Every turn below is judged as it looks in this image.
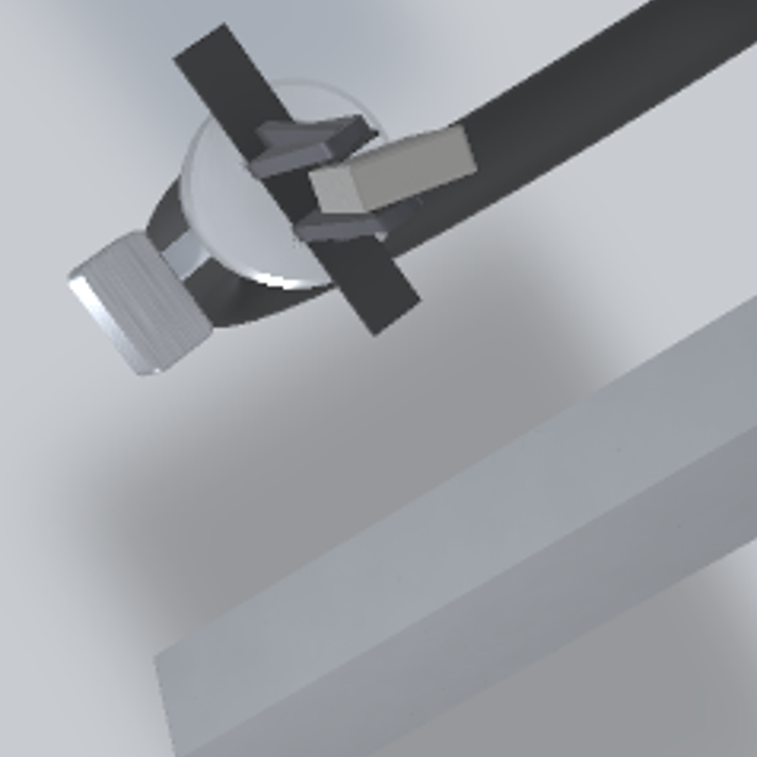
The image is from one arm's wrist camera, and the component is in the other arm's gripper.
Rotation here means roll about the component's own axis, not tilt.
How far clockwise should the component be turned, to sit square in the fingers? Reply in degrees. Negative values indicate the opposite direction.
-15.7
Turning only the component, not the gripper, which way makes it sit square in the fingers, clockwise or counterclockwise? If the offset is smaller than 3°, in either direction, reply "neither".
counterclockwise
